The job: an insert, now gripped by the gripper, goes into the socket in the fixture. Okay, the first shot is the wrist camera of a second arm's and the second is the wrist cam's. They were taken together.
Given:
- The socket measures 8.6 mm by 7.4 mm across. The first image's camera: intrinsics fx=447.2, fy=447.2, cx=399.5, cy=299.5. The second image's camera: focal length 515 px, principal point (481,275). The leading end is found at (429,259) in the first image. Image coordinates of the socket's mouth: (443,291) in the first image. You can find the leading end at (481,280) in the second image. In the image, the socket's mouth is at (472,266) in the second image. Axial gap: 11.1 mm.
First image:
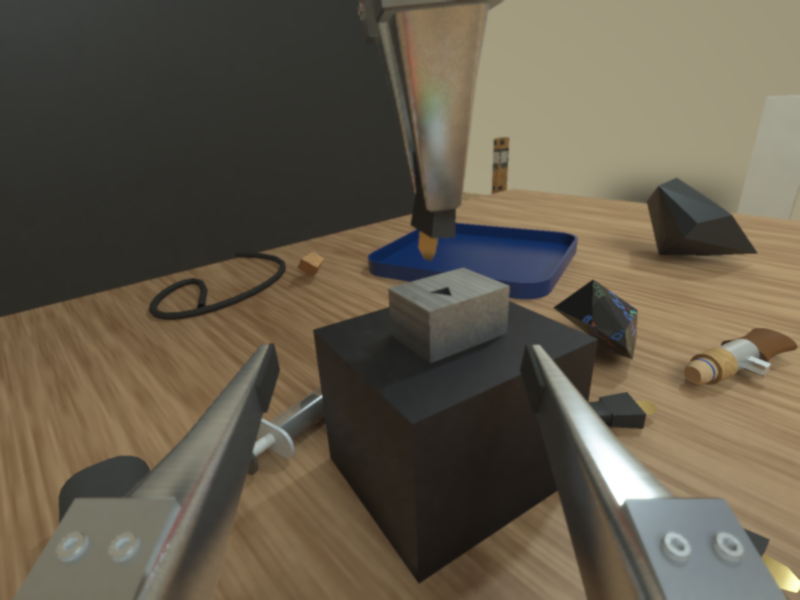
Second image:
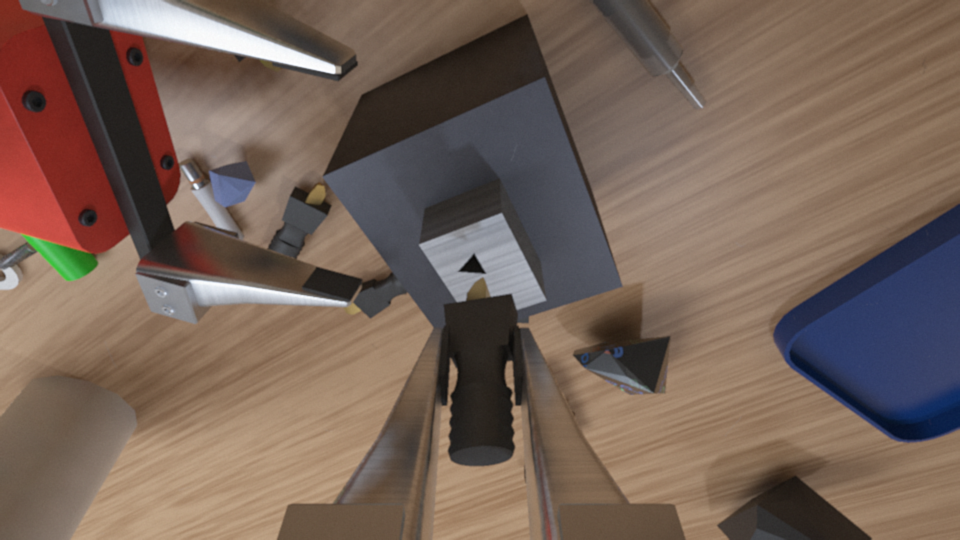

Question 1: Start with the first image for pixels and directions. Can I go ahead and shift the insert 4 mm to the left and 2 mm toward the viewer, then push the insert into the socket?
No. That move goes the wrong way. Tilt the insert's rear end 6° to the left, pivoting on its leading end. Turn it 11° anticlockwise, as seen from its rear end. Shift the insert 4 mm to the right and 2 mm toward the viewer. Then push it straight in.
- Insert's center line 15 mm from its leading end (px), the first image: (433,215)
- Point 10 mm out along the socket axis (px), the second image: (472,289)
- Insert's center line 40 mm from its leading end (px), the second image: (481,418)
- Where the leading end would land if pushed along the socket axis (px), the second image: (481,255)
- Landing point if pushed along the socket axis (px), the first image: (429,290)

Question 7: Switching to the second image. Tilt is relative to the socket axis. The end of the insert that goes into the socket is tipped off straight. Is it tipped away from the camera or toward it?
toward

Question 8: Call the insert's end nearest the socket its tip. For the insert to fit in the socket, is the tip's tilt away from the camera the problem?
No
